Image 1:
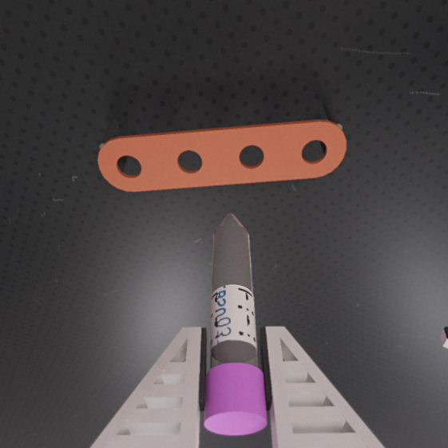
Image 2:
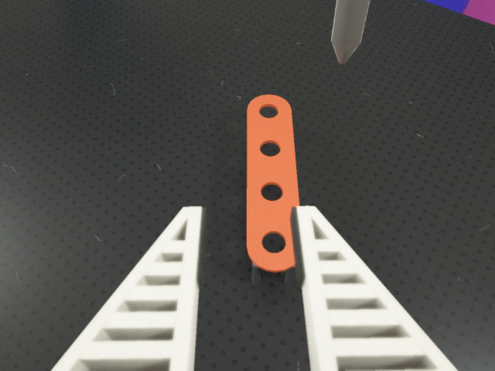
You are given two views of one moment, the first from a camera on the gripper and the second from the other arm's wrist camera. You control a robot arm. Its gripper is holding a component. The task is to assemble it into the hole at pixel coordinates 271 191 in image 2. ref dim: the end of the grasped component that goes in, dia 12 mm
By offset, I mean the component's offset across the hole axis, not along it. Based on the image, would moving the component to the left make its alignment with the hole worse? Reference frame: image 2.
No

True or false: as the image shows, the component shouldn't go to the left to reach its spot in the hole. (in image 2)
False

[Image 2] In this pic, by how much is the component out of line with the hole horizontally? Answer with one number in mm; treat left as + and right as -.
-23.4 mm

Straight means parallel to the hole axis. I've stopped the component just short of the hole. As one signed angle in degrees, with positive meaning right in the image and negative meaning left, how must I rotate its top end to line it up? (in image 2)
3°

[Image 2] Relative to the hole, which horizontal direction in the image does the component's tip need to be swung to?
Left

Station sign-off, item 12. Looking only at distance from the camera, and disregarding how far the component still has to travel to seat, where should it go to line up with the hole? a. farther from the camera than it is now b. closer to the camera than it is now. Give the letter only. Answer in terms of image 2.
b
